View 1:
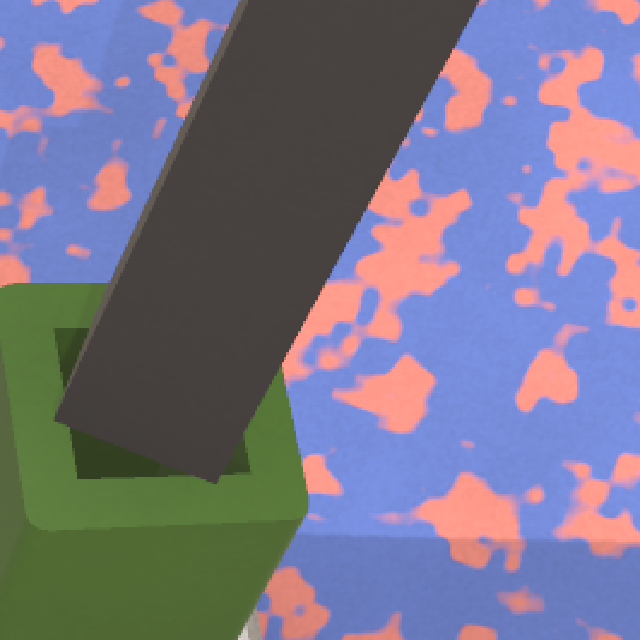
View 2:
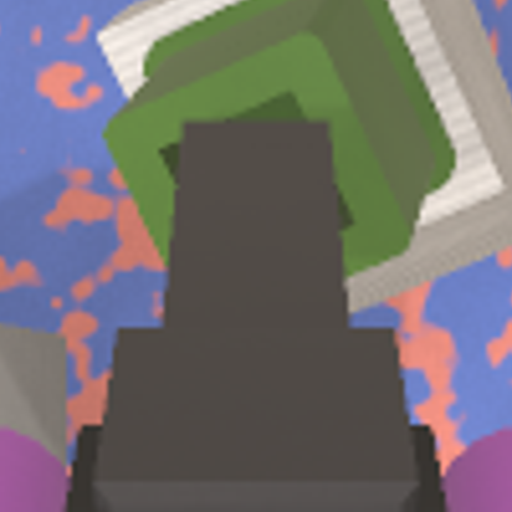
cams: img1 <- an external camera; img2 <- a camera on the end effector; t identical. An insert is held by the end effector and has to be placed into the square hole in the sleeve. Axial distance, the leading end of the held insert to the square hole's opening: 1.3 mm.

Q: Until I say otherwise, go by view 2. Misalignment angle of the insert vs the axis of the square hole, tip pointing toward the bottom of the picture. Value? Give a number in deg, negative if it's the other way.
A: -3

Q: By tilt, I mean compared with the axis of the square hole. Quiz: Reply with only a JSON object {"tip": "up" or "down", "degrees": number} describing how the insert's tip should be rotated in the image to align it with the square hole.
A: {"tip": "down", "degrees": 3}

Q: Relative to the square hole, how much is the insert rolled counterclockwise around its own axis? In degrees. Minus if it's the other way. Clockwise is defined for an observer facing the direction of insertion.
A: -26

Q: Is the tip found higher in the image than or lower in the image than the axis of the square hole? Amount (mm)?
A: 0.1 mm lower
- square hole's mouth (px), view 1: (152, 400)
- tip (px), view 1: (157, 391)
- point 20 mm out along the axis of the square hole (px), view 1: (213, 259)
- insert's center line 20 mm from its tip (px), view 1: (239, 228)
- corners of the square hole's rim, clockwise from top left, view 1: (53, 328), (222, 326), (251, 473), (77, 479)
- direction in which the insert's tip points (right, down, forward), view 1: [-0.42, 0.64, 0.64]
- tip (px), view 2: (255, 191)
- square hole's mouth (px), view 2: (257, 187)
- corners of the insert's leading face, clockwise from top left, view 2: (182, 120), (329, 120), (327, 260), (184, 260)
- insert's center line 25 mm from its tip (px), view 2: (255, 272)
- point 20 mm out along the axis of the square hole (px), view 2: (226, 239)
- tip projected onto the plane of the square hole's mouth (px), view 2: (257, 187)
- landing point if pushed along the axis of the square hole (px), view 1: (153, 400)

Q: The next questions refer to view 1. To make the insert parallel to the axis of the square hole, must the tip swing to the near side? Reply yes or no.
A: no

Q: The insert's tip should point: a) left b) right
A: b
